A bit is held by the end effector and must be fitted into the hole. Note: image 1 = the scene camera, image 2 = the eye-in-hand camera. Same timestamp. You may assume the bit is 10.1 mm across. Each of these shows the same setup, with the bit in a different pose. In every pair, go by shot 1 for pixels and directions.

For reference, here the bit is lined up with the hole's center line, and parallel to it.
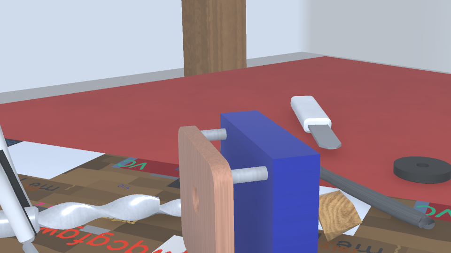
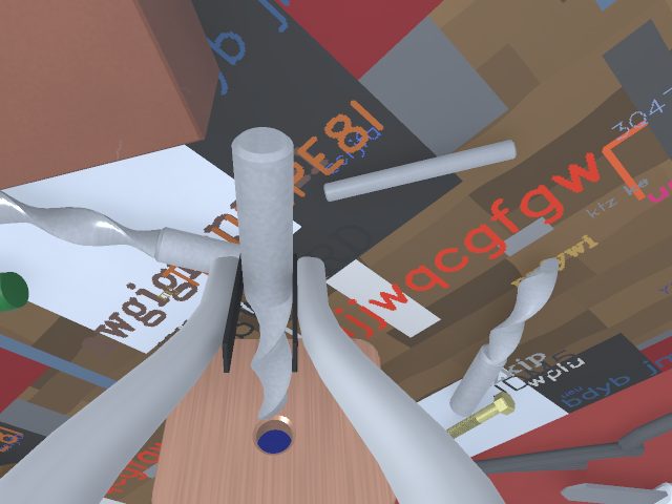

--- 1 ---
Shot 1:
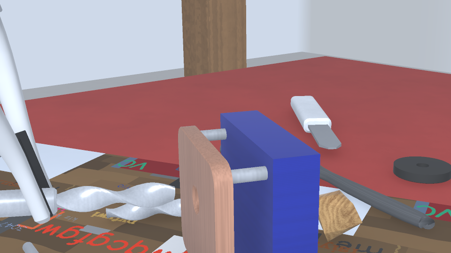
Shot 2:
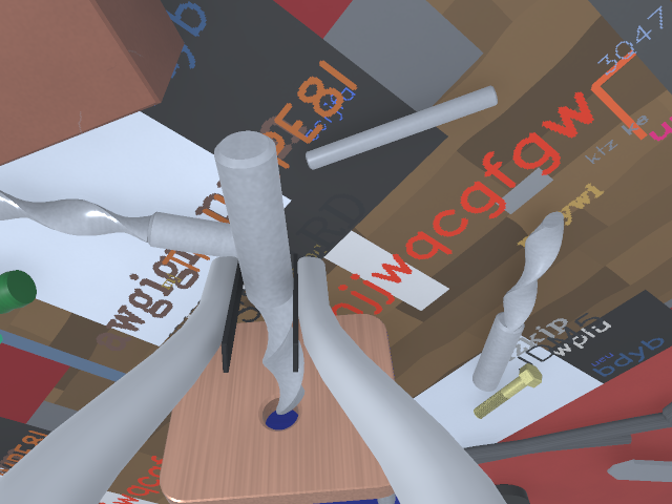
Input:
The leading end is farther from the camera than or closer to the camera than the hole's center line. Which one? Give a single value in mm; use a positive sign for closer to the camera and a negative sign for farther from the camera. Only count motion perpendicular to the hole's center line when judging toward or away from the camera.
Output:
-2.8
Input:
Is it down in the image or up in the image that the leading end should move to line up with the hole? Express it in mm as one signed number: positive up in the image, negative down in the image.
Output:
-3.5
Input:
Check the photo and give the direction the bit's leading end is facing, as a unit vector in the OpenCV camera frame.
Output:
[0.97, -0.03, 0.25]
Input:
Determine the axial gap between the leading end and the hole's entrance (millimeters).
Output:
8.2 mm
